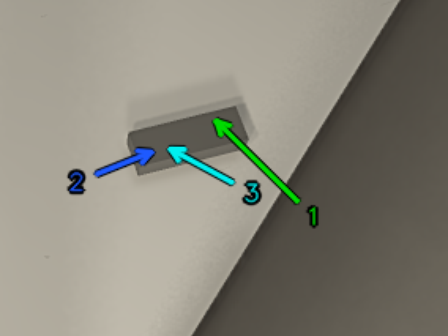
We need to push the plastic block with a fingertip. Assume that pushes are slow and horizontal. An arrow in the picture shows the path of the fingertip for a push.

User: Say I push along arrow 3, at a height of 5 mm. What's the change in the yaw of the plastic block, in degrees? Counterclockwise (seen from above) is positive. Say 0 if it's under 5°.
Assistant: -19

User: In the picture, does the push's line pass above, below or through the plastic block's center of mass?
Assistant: Below it

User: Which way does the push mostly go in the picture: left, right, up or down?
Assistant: left

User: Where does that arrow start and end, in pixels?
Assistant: From (231, 182) to (170, 149)
